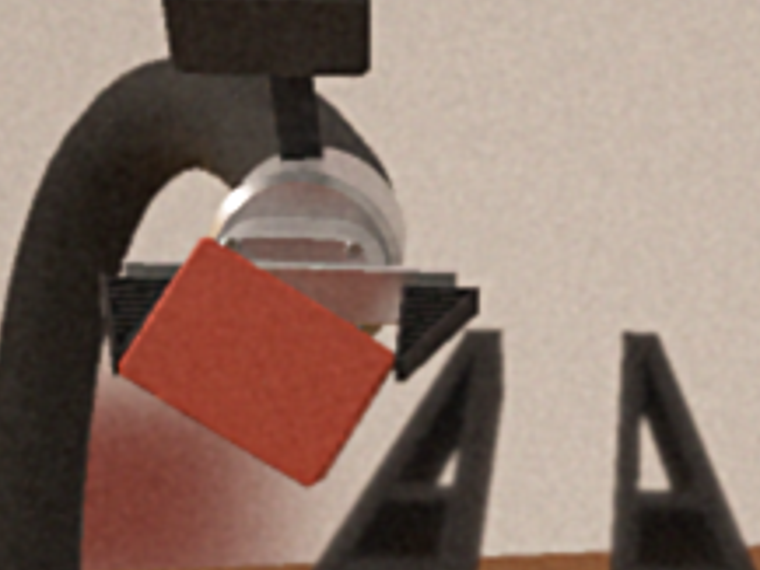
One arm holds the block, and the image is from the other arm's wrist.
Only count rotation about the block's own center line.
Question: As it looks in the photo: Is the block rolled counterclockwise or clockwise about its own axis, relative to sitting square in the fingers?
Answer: clockwise
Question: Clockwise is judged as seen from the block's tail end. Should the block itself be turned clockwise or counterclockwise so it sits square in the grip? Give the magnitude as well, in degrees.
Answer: 31 deg clockwise
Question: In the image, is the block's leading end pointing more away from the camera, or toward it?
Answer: toward
